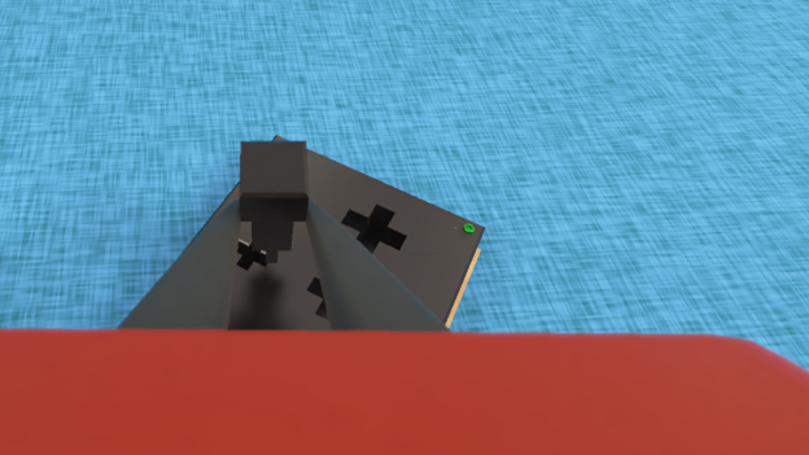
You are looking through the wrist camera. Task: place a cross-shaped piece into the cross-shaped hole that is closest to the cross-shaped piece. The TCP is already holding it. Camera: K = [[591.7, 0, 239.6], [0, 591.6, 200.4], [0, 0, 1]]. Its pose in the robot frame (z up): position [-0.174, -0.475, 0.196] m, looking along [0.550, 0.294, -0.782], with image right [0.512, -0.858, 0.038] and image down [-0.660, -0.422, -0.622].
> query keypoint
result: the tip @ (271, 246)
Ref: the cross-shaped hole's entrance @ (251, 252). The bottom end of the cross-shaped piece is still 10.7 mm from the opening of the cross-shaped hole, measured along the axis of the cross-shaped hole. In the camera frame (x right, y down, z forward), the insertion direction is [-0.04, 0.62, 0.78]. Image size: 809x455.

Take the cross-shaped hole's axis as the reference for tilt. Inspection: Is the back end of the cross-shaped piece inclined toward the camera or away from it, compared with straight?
The back end is inclined 9° toward the camera.
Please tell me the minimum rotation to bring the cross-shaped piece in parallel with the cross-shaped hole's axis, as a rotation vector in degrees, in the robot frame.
[-1, 9, 0]
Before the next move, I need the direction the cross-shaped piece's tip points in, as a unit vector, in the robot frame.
[0.16, 0.01, -0.99]
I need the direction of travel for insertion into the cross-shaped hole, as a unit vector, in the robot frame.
[0.00, 0.00, -1.00]
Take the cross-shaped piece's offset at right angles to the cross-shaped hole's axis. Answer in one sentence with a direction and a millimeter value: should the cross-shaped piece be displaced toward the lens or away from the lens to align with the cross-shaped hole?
It should be displaced 4 mm away from the lens.
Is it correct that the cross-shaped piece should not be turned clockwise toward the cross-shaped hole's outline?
No
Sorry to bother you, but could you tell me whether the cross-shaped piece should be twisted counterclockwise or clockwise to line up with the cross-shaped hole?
Clockwise
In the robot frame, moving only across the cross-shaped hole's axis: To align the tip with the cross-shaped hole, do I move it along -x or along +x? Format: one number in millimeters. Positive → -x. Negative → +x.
0
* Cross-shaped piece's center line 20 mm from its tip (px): (272, 217)
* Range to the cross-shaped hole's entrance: 21.0 cm
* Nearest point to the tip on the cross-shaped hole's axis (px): (252, 235)
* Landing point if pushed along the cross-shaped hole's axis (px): (269, 263)
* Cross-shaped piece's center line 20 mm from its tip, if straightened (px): (276, 209)
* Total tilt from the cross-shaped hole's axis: 9°
